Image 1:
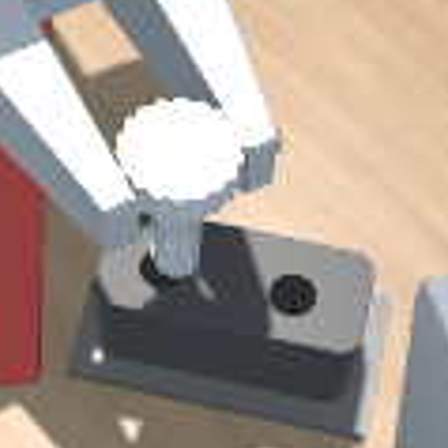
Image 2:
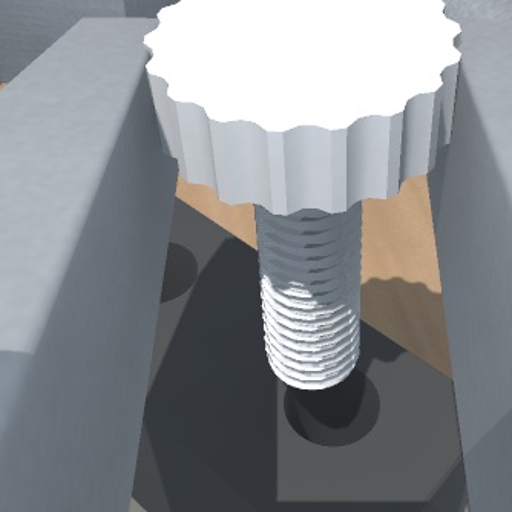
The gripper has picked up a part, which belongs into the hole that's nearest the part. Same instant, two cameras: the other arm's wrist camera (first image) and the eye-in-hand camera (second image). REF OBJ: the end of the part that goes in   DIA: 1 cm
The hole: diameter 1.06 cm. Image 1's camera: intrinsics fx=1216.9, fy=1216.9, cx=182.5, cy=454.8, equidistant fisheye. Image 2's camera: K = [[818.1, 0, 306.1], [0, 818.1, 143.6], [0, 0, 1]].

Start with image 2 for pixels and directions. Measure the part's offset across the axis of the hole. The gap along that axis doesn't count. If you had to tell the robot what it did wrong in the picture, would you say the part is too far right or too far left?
I'd say it's too far left.
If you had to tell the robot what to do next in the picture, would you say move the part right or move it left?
I'd say move it right.
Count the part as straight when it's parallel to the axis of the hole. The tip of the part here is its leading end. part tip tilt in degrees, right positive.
2
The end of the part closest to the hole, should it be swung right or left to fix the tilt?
It should be swung left.
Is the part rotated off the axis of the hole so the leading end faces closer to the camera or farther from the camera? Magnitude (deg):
1° farther
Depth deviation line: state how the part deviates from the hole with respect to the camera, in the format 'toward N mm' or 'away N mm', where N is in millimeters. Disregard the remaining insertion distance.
away 2.1 mm
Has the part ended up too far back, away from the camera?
Yes
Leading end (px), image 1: (176, 258)
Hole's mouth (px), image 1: (163, 268)
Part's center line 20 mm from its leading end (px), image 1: (178, 206)
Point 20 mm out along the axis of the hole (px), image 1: (161, 219)
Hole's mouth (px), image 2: (331, 402)
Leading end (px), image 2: (312, 352)
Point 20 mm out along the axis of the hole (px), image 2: (337, 278)
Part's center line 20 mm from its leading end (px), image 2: (308, 218)
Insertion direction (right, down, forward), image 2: [-0.01, 0.78, 0.63]
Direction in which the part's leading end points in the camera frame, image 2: [0.02, 0.77, 0.64]
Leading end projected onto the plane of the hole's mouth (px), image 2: (312, 384)
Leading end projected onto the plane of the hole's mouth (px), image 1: (176, 272)
